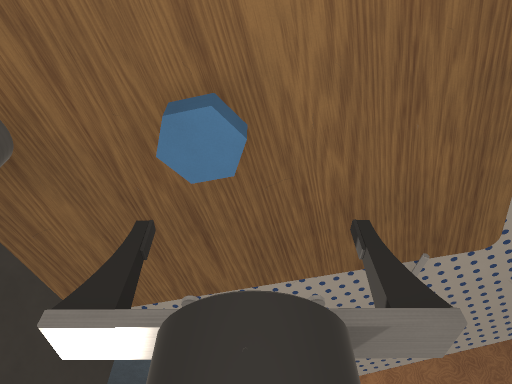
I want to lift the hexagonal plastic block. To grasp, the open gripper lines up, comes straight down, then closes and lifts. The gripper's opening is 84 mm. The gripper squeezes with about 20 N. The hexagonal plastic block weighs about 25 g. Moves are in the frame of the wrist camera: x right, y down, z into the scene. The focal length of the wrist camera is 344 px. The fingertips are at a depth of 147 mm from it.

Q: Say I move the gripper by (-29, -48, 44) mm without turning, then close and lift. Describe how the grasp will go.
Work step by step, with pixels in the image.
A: Open fingertips: (126, 130) and (278, 130)
Their height above the table: 6 mm
Way in: clear.
The fingers overlap it by 10 mm from their tips.
Width at the pads: 47 mm
Once gripped, the pads press on it about 10° from head-on.
Weight: about 25 g
Center of mass: (202, 140), 6 mm horizontally from the middle of where it's gripped
The pads can hold that.
Answer: It's held firmly, and lifts cleanly.
